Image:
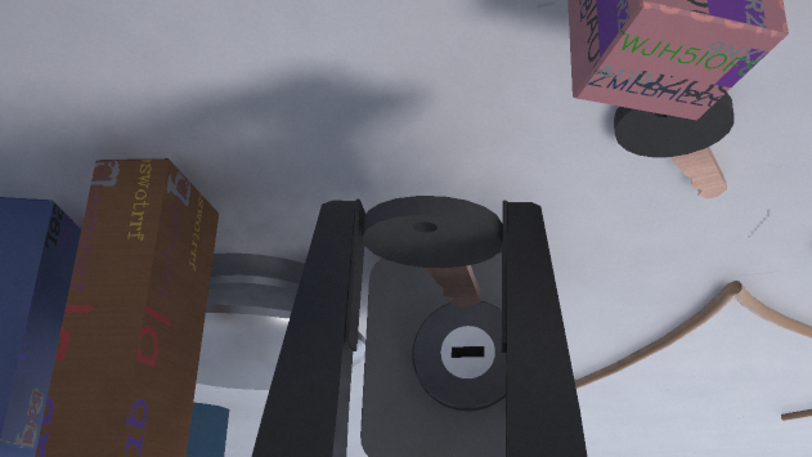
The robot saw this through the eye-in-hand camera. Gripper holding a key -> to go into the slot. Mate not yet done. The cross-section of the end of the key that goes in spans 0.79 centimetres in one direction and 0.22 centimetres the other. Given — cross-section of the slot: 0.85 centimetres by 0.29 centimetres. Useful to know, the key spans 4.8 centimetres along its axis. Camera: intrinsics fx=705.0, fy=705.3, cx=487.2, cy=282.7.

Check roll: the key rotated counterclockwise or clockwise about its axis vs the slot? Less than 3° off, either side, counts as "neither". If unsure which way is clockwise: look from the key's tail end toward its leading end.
neither
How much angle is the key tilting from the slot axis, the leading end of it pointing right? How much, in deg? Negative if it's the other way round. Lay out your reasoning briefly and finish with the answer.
Leading end at (464, 301)
30 mm back along its center line: (440, 249)
If it were straight, that would be at (454, 248)
The difference has a component of 14.8 px left
At about 5.68 px/mm, that's 14.8 / 5.68 = 2.6 mm
Its tail end leans asin(2.6 / 30) = 5° that way, so its leading end points right
Final answer: 5
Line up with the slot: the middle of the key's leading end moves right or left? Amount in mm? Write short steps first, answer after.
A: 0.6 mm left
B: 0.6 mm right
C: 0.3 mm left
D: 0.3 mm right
Leading end at (464, 301), slot at (467, 352)
Gap along the axis ≈ 31.4 mm
Pushed straight in, it lands at (470, 338)
Its miss has a component of 2.5 px right
Scale that way ≈ 3.89 px/mm
Offset = 2.5 / 3.89 = 0.6 mm
Final answer: A
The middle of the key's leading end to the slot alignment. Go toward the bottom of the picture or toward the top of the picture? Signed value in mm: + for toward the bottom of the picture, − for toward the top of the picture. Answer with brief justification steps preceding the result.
Leading end at (464, 301), slot at (467, 352)
Gap along the axis ≈ 31.4 mm
Pushed straight in, it lands at (470, 338)
Its miss has a component of 13.5 px toward the top of the picture
Scale that way ≈ 3.79 px/mm
Offset = 13.5 / 3.79 = 3.6 mm
Final answer: 3.6
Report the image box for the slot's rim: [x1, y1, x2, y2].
[451, 346, 484, 357]
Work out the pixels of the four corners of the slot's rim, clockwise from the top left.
(451, 346), (484, 346), (484, 357), (451, 357)
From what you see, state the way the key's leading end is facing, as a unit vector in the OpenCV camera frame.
[0.11, 0.33, 0.94]
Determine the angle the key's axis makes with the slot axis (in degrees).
5°
